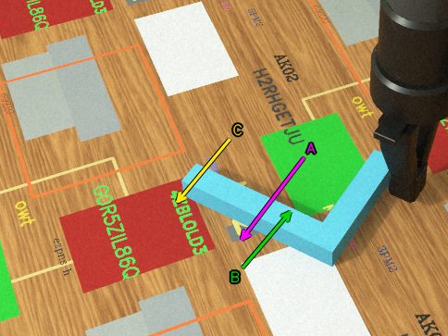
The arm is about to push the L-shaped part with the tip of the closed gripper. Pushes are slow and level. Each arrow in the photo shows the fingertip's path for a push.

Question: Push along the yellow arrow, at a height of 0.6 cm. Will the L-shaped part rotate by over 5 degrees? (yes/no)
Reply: yes
